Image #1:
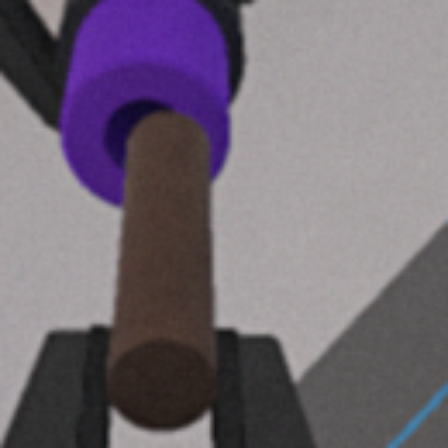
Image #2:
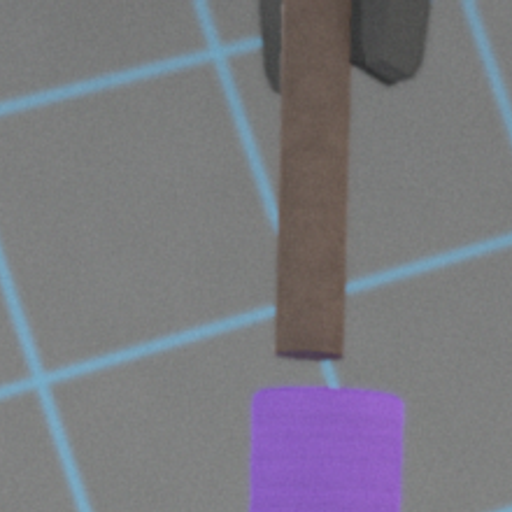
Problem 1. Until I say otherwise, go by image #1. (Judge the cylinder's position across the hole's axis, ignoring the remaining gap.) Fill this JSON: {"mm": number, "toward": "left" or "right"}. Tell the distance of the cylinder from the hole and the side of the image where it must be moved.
{"mm": 2, "toward": "left"}
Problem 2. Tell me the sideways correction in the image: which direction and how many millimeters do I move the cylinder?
Left, 2 mm
